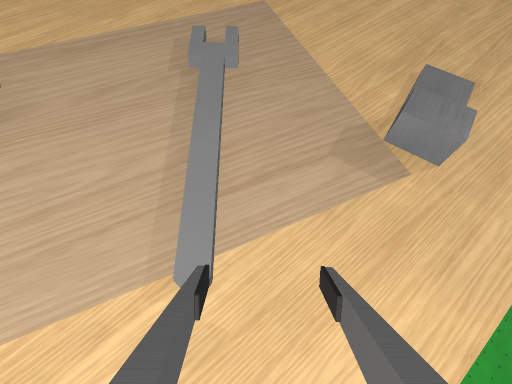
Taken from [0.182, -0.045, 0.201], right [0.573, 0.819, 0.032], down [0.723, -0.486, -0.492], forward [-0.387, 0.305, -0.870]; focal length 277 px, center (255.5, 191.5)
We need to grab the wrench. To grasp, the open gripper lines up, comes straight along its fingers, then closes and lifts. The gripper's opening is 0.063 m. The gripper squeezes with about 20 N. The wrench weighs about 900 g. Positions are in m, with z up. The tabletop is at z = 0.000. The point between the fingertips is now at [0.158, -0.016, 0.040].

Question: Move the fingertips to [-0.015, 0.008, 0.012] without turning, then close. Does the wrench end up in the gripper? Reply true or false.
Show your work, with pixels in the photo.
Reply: Open fingertips: [140, 109] and [208, 111]
Their height above the table: 0.012 m
Way in: a finger hits the wrench at [208, 117].
Answer: false
